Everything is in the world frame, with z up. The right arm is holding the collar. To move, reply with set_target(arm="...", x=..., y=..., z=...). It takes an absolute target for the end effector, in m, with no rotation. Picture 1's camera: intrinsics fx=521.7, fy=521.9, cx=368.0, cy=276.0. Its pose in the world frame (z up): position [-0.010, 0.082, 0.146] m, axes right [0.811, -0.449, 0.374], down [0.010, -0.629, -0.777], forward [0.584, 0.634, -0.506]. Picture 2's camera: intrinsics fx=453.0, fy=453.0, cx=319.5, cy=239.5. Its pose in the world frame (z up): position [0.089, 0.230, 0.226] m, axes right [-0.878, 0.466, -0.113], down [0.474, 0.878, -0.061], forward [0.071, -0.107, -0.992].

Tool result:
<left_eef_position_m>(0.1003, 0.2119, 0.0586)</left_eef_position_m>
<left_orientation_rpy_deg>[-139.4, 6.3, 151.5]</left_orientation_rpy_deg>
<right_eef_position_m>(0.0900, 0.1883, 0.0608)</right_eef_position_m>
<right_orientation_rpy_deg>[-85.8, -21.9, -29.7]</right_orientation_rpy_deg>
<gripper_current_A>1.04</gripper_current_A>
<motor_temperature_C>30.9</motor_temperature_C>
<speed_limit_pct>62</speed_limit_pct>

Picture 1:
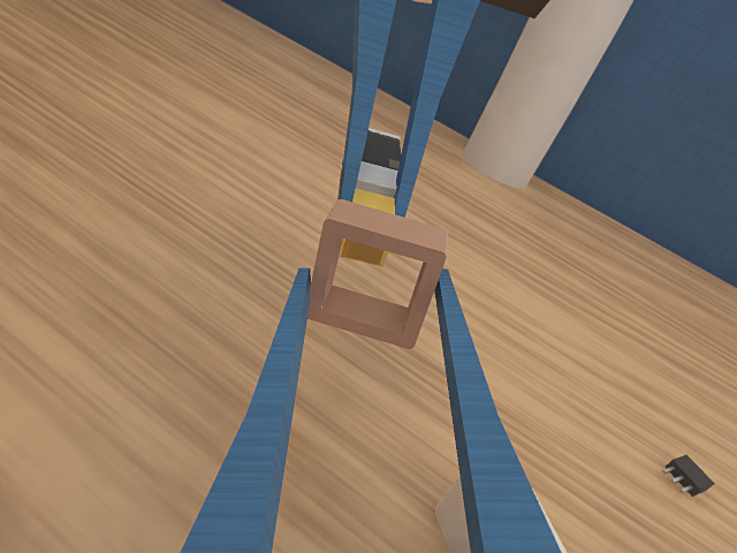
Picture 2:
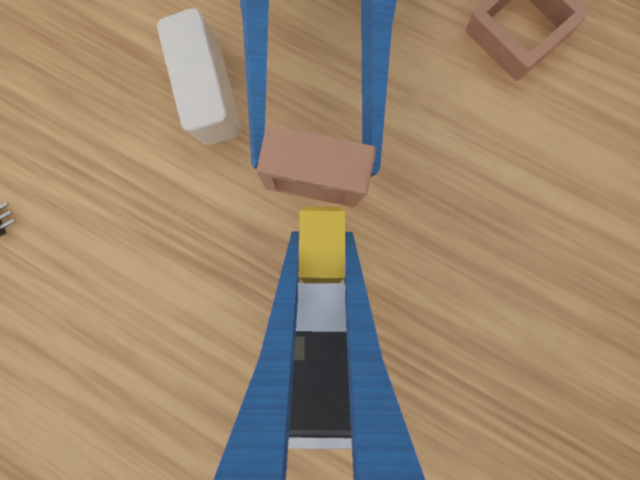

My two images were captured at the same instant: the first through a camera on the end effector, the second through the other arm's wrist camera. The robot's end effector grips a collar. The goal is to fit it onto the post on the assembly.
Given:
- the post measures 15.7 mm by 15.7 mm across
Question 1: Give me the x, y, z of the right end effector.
(0.0900, 0.1883, 0.0608)
